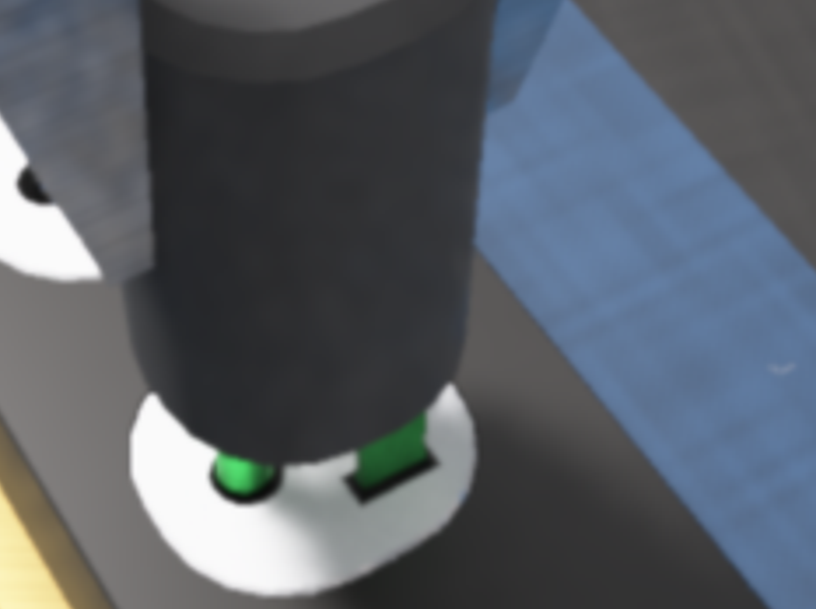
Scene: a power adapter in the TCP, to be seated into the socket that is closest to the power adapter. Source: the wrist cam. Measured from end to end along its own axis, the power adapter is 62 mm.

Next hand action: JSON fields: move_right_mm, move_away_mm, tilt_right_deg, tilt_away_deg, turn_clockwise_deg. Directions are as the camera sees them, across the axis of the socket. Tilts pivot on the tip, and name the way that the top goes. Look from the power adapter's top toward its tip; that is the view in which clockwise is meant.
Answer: {"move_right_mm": 0.1, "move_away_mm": -0.2, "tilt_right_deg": 0, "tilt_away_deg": 0, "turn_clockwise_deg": 0}
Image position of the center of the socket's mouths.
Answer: (304, 444)
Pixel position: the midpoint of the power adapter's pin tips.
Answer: (302, 441)
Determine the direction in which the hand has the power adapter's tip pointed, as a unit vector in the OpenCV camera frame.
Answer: [-0.01, 0.55, 0.83]
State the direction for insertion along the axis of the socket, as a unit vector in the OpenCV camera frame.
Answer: [-0.01, 0.55, 0.83]
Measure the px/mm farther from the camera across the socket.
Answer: 9.5
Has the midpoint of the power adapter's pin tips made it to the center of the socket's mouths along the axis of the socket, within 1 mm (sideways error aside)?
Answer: yes
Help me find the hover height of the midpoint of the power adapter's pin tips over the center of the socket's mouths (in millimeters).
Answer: 0
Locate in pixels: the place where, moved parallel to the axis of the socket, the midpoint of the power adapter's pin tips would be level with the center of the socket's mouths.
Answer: (302, 442)
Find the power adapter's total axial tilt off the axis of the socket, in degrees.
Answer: 0
